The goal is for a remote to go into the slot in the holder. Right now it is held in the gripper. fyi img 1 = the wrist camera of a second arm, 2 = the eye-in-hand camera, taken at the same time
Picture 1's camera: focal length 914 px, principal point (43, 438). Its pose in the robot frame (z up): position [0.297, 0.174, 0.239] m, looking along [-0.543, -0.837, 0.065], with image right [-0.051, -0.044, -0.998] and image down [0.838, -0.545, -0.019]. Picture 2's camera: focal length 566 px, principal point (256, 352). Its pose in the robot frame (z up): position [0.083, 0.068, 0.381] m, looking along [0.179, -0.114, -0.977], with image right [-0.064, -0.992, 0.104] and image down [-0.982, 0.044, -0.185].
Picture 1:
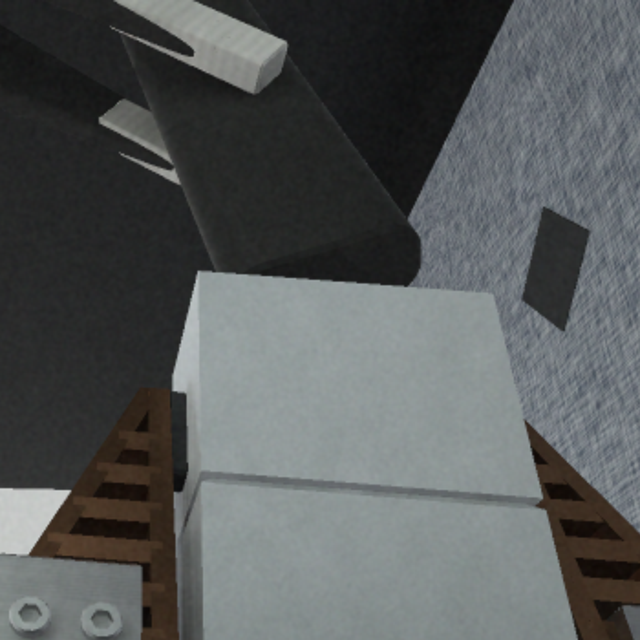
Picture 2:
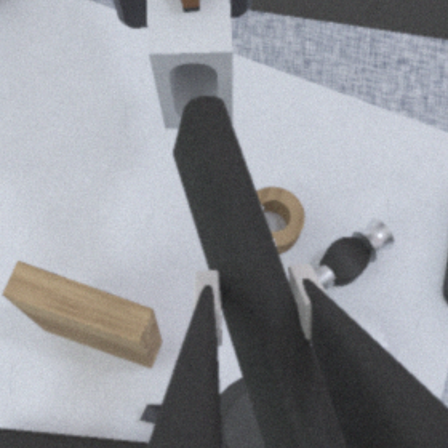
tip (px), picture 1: (327, 283)
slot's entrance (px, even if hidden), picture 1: (320, 338)
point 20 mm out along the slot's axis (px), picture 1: (310, 244)
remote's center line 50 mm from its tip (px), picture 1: (249, 141)
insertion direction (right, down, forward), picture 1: [-0.08, 0.84, -0.54]
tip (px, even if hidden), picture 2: (197, 129)
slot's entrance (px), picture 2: (195, 94)
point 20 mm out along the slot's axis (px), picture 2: (197, 149)
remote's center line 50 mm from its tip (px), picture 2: (239, 254)
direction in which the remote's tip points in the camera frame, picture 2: [-0.30, -0.91, 0.29]
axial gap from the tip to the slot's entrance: 11.5 mm
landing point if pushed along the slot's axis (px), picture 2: (196, 98)
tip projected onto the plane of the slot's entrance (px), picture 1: (333, 339)

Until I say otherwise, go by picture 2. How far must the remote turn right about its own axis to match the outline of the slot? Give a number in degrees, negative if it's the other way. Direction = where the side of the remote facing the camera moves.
-18

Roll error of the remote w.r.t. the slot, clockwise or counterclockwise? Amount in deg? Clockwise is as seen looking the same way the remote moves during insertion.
clockwise, 18 degrees

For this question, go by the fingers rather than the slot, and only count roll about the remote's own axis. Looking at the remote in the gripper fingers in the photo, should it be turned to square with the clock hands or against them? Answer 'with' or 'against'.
against

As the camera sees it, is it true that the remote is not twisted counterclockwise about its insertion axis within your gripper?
Yes

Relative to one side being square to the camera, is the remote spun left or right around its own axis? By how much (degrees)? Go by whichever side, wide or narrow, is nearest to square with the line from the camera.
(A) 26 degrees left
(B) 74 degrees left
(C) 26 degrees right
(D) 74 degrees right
C

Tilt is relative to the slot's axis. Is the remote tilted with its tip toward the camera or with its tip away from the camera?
It's tilted 10° with its tip away from the camera.

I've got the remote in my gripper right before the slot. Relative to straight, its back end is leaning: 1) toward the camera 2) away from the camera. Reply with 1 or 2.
1

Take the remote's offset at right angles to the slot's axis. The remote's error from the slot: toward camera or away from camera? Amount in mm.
Away from camera, 2.1 mm.

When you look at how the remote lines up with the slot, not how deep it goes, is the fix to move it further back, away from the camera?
No

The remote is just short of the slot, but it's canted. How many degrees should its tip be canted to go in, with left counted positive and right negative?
-13°

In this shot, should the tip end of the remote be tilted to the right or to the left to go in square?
It should be tilted to the right.

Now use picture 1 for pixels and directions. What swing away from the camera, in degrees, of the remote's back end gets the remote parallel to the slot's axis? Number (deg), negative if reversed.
-10
